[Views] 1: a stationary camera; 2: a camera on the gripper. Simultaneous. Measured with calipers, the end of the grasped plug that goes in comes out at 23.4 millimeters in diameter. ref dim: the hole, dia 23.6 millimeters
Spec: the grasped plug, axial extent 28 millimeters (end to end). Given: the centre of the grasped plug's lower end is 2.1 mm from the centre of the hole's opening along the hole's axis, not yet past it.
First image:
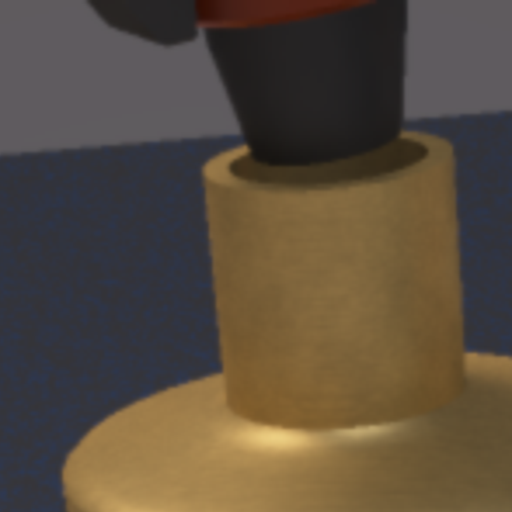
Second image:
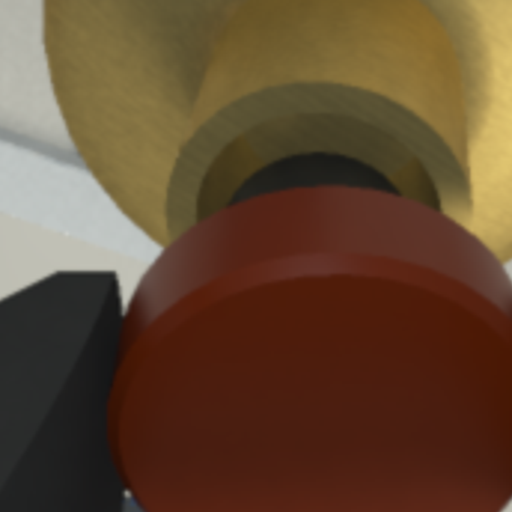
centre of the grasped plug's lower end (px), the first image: (326, 141)
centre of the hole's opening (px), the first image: (327, 159)
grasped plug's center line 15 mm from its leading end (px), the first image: (304, 13)
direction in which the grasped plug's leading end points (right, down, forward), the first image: [0.18, 0.85, 0.49]
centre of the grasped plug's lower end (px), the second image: (316, 238)
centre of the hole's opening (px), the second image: (318, 226)
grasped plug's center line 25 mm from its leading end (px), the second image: (327, 415)
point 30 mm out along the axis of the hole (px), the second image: (292, 441)
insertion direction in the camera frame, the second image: [0.06, -0.63, 0.78]
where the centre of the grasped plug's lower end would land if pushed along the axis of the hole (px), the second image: (318, 226)
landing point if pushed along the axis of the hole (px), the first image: (328, 159)

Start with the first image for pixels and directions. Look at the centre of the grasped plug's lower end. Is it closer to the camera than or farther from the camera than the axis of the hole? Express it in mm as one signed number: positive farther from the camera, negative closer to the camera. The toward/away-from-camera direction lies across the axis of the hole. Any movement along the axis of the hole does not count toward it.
+0.1

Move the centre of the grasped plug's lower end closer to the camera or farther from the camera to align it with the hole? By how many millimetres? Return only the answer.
closer, 0.1 mm

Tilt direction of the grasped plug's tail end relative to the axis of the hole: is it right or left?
left

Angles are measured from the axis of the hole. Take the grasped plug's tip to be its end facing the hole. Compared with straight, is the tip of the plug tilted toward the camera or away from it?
The tip is tilted 2° away from the camera.

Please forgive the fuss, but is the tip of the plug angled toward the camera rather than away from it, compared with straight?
No
